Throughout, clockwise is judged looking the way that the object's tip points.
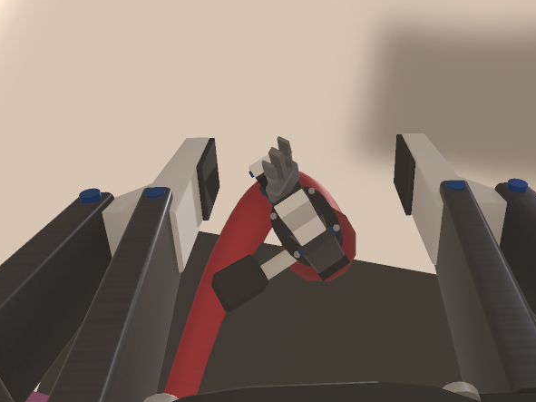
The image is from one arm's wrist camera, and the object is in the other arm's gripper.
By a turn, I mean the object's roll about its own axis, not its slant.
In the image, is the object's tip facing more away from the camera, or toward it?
Toward

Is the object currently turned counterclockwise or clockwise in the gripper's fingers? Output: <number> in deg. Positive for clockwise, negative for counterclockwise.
29

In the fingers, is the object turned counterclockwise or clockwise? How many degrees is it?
Clockwise, 29°
